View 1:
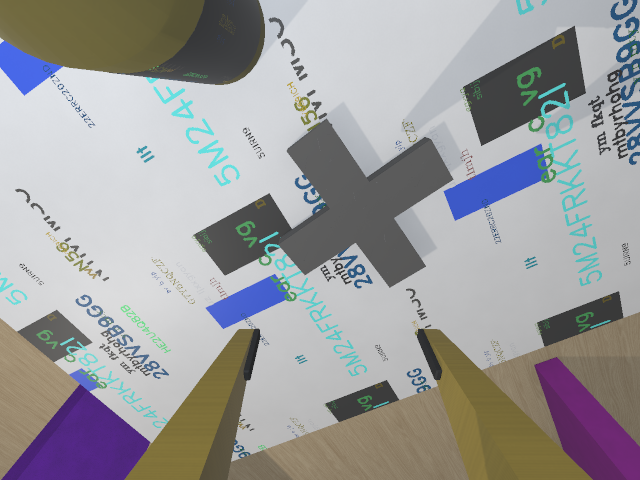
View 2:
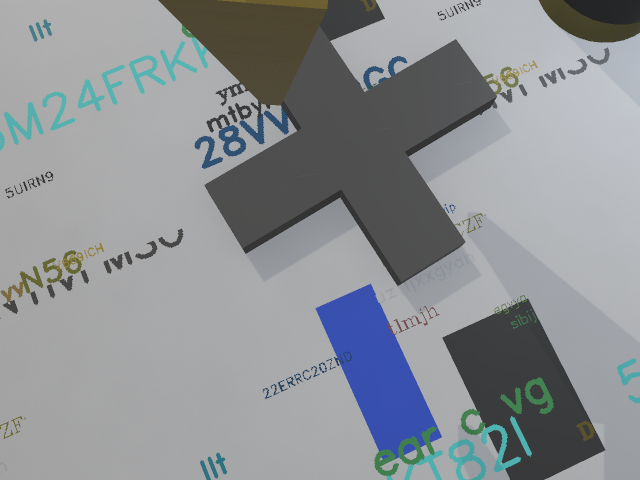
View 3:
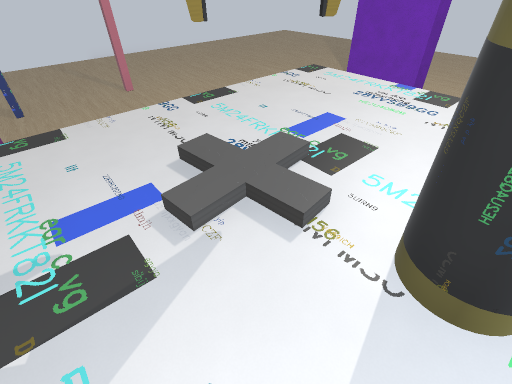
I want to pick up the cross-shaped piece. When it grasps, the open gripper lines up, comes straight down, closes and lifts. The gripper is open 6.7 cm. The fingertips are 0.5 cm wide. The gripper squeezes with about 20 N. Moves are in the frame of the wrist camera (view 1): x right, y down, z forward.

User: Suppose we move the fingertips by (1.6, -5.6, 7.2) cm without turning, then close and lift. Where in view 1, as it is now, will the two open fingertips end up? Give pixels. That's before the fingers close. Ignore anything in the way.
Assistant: (305, 214) and (407, 214)

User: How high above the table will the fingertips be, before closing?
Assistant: 0.5 cm

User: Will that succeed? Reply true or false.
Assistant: true
